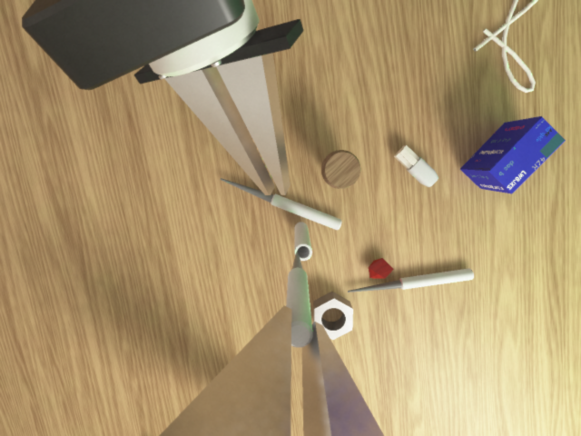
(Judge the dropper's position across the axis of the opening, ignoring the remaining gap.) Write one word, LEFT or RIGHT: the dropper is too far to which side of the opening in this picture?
LEFT
